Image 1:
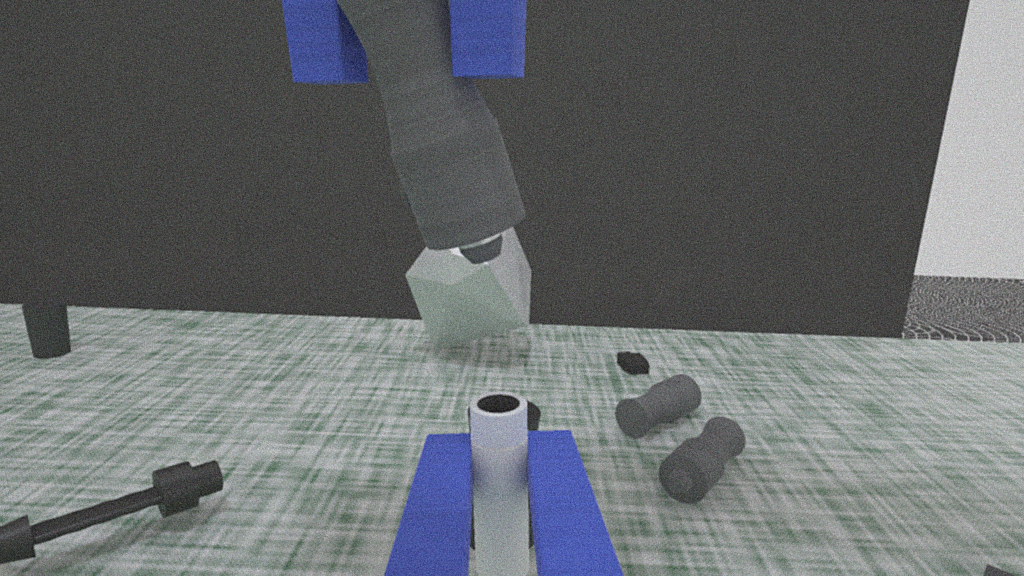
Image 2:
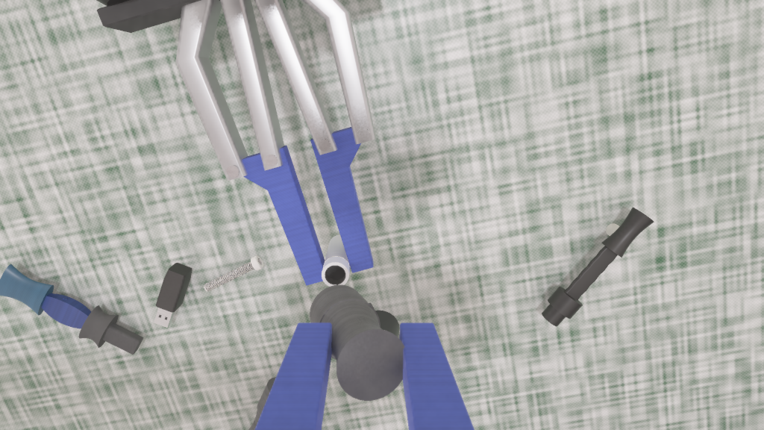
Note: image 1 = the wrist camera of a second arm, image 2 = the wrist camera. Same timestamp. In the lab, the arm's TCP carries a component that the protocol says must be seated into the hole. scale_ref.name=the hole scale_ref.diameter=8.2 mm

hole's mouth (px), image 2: (335, 275)
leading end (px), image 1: (485, 257)
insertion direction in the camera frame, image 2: [-0.03, -0.25, 0.97]
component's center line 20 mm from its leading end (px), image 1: (447, 147)
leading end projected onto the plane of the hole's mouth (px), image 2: (339, 275)
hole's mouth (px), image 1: (498, 403)
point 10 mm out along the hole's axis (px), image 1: (497, 353)
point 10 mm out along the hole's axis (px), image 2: (333, 285)
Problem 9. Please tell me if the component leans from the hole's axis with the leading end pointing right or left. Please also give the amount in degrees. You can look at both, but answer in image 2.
13 degrees left
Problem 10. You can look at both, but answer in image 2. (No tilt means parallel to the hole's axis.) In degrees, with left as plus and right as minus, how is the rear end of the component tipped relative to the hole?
-13°
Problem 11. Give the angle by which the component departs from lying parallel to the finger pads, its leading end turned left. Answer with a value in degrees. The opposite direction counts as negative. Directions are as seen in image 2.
15
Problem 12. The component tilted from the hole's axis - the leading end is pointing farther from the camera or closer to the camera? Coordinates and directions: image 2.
farther
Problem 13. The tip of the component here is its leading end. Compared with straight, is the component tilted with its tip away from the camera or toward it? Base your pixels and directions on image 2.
It's tilted with its tip away from the camera.
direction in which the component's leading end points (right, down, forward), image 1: [0.30, 0.90, 0.32]
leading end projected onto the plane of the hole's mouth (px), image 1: (490, 402)
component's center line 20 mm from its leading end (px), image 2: (348, 327)
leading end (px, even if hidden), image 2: (334, 307)
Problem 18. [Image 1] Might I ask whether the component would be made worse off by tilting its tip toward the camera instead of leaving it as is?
No
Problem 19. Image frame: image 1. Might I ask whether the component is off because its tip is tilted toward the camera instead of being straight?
No
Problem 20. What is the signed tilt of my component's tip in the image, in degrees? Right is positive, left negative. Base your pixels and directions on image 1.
17°
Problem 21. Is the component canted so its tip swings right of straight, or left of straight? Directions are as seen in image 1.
Right
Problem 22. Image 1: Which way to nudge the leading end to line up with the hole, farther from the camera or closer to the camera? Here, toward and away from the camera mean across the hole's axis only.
closer
